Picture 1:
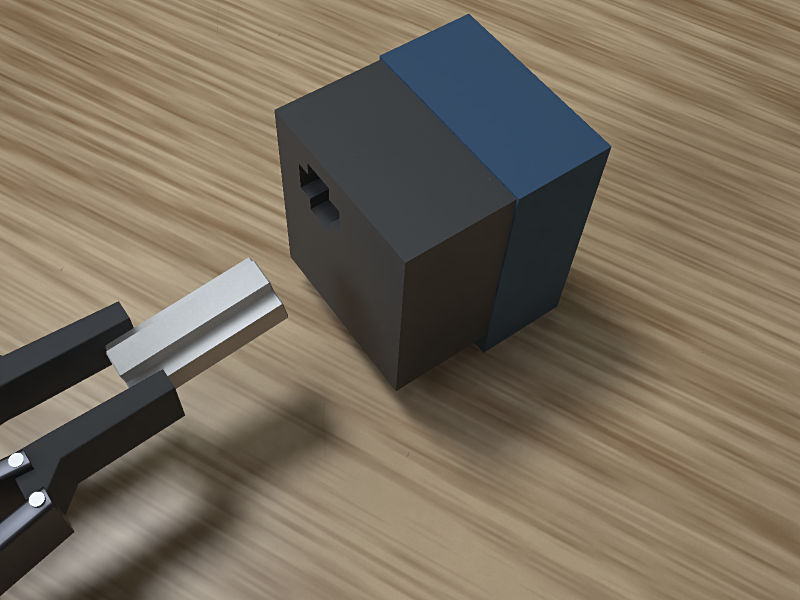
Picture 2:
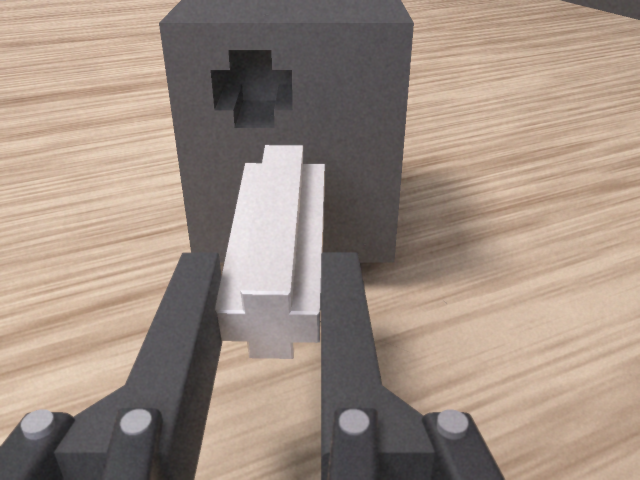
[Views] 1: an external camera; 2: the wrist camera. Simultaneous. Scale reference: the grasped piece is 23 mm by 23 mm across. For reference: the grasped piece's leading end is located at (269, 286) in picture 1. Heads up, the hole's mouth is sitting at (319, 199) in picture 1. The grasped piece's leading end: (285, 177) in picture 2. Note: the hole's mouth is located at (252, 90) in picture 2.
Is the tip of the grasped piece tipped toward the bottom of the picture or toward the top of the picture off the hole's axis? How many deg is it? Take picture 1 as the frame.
Up, 4°
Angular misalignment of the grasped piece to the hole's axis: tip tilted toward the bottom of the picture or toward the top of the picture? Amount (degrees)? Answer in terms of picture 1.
Up, 4°
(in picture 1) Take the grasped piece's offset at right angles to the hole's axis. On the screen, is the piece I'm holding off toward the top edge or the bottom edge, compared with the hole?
bottom
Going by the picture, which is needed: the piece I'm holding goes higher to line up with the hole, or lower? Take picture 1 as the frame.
higher
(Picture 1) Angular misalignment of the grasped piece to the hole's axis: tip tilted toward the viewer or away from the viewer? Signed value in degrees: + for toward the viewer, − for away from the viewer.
8
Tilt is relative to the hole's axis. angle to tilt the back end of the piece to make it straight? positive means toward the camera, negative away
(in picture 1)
+8°
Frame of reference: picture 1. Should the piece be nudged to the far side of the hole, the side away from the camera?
No
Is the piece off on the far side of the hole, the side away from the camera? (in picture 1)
Yes
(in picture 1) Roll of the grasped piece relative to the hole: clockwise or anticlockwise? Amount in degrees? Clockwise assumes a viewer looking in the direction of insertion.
0°
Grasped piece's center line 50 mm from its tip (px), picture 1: (144, 364)
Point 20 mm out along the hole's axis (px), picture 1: (270, 224)
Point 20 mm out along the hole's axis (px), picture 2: (245, 112)
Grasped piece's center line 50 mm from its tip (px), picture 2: (271, 302)
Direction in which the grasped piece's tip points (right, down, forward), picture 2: [0.02, -0.66, 0.75]
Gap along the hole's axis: 0.0290 m
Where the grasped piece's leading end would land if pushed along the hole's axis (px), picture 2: (289, 138)
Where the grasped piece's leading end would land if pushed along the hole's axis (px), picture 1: (338, 249)
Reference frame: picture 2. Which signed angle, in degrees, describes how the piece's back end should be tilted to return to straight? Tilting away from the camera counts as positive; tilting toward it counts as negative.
-9°
